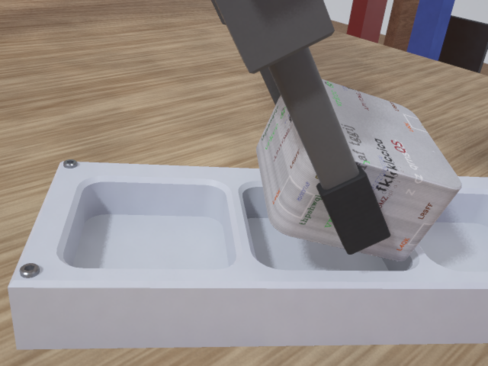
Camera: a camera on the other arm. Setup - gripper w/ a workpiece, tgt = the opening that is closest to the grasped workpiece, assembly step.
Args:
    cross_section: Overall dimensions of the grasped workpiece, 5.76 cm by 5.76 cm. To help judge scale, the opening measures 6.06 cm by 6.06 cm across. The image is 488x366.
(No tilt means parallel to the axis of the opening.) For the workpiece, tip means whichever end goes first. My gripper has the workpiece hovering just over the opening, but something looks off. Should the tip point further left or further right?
Further right.
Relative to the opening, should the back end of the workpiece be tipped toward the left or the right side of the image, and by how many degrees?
Toward the left side, 16 degrees
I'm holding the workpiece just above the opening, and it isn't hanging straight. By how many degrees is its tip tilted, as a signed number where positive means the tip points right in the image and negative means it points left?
-16°
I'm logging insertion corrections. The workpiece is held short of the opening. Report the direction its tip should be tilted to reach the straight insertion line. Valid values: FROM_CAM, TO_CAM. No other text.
TO_CAM
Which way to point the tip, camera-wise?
Toward the camera.
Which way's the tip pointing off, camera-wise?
Away from the camera.
